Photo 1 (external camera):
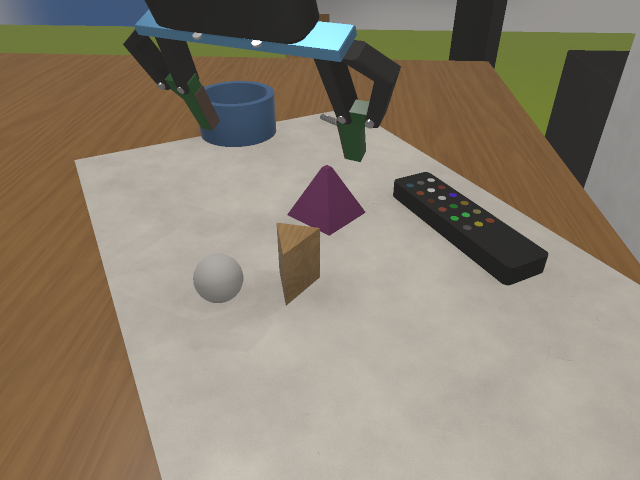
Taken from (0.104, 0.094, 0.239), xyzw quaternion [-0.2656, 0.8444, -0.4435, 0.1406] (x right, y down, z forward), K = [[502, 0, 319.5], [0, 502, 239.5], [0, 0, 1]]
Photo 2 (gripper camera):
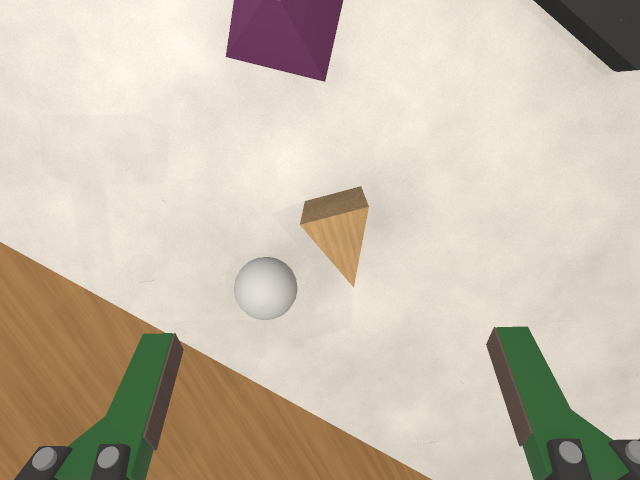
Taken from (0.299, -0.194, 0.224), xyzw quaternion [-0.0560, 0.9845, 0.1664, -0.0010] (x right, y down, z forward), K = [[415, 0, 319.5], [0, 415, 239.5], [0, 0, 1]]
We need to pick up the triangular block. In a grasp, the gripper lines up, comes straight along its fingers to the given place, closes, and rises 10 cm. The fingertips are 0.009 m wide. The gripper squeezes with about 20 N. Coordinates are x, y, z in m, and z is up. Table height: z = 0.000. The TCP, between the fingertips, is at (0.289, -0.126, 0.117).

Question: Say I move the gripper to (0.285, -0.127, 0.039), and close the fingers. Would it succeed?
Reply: Yes.

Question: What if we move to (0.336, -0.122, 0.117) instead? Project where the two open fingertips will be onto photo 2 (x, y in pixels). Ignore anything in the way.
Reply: (23, 338) and (328, 333)
